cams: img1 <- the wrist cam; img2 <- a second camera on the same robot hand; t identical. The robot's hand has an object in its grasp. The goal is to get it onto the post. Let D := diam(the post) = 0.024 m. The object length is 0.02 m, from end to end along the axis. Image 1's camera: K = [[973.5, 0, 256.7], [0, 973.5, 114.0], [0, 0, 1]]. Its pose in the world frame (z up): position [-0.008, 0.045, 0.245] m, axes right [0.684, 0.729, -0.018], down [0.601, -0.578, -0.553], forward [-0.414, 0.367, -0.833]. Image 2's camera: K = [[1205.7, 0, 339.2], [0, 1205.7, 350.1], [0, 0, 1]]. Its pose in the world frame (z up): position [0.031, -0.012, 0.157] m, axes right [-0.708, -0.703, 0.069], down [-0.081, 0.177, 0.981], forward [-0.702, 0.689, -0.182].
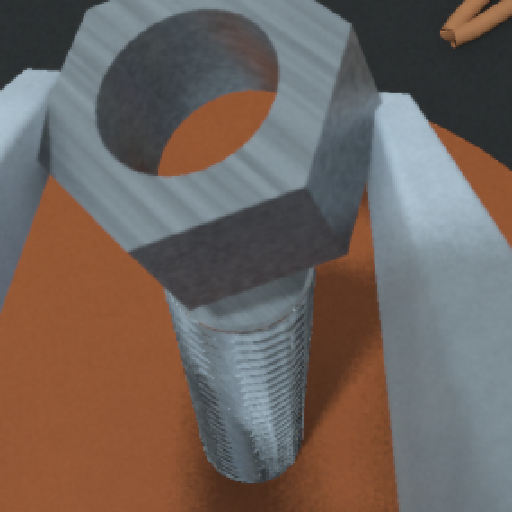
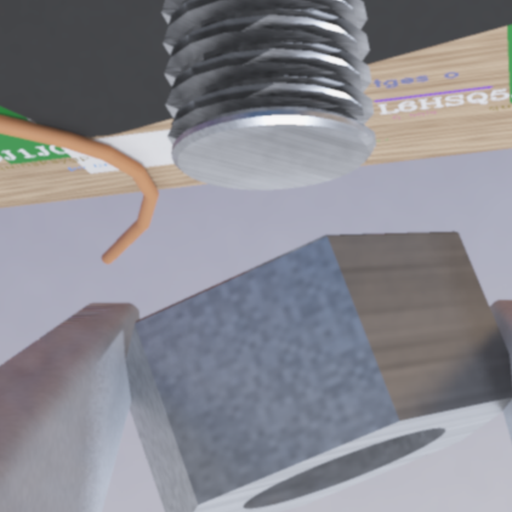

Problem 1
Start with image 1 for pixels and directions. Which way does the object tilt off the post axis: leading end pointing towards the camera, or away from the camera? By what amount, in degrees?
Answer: 0.3° away

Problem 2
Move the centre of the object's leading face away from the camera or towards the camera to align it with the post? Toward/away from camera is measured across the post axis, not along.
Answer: Towards

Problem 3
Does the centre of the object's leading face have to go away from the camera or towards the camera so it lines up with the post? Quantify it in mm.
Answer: 7.2 mm towards

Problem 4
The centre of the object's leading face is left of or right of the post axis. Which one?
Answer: Right

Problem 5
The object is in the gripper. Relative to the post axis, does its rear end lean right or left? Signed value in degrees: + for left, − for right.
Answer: +16.9

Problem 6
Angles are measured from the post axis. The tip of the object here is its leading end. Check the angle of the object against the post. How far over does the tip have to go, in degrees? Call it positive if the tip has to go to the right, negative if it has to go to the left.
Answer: -16.9°
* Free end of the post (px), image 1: (238, 257)
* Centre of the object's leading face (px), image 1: (237, 163)
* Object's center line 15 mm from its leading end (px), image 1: (200, 110)
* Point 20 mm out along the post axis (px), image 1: (233, 193)
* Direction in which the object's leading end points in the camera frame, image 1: [0.31, 0.50, 0.81]
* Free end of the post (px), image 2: (273, 159)
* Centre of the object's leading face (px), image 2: (283, 307)
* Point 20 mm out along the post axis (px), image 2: (284, 331)
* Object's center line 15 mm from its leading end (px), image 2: (328, 425)
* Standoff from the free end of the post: 15.7 mm
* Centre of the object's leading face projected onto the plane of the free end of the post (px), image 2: (275, 179)
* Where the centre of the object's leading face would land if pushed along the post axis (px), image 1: (241, 215)
